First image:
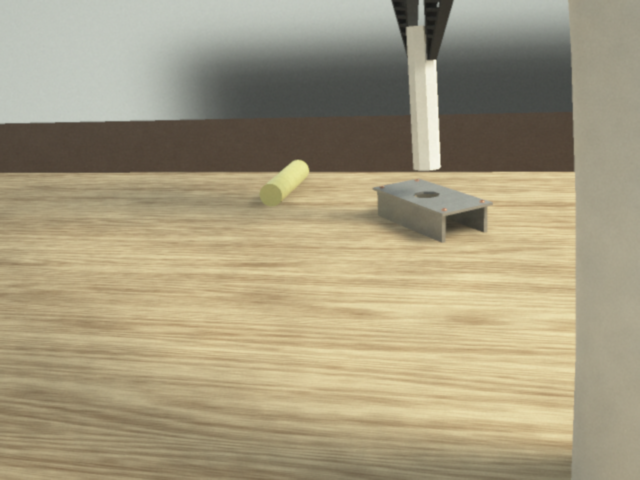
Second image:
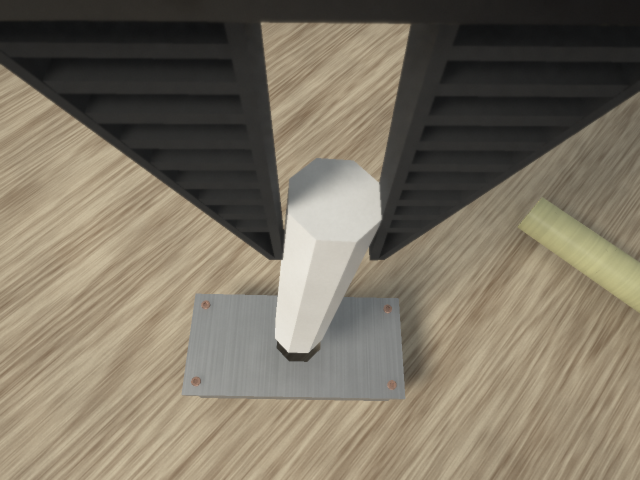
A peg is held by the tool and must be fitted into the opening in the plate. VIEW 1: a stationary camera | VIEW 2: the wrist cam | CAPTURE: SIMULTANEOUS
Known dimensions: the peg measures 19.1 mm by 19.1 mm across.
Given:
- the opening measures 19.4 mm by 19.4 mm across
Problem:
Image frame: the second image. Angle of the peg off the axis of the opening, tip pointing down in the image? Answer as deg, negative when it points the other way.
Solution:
-1
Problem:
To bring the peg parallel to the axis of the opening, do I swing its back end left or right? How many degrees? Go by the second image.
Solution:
4° left
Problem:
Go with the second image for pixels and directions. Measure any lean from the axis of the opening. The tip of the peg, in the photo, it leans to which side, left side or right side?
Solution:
left
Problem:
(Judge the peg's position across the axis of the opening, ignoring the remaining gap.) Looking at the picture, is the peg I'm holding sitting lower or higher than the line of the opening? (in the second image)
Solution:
lower
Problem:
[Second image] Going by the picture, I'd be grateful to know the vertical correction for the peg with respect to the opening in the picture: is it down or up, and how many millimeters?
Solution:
Up, 1 mm
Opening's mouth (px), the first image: (426, 194)
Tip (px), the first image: (426, 168)
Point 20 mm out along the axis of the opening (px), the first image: (426, 169)
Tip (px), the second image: (298, 328)
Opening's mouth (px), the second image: (298, 339)
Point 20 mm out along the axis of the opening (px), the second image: (298, 327)
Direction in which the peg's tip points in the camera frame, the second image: [-0.11, 0.43, 0.90]
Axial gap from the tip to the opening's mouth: 21 mm
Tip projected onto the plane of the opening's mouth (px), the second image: (299, 341)
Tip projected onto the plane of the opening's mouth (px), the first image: (427, 194)
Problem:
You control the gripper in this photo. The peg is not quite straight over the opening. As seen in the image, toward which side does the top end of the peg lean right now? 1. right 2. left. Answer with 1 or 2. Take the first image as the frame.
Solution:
2
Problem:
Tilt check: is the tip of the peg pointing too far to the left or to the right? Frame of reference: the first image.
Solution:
right
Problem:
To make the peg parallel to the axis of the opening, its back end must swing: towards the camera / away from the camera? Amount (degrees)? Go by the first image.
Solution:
4° towards
